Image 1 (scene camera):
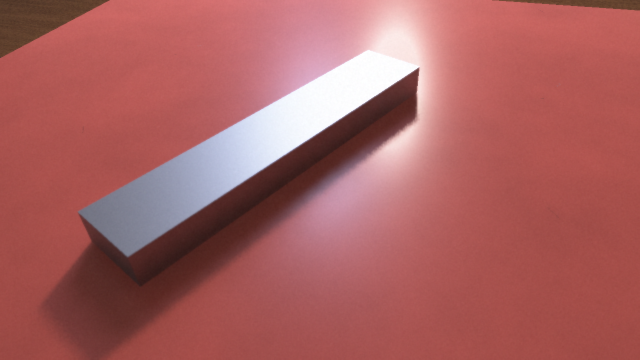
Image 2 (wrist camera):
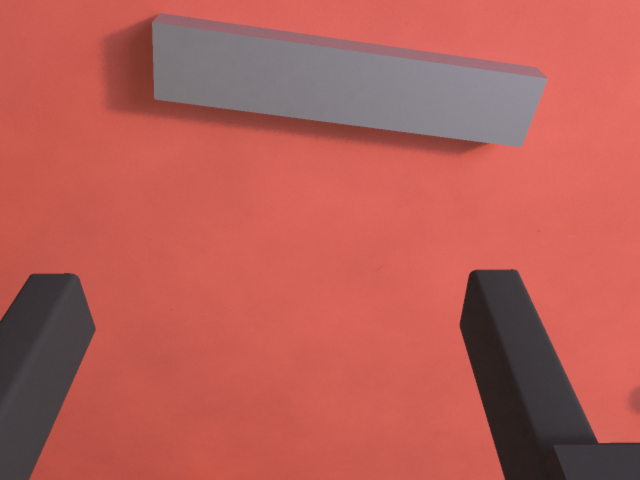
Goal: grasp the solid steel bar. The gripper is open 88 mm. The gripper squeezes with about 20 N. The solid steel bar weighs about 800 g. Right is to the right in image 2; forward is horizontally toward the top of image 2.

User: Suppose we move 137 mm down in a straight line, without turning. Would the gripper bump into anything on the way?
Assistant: No.
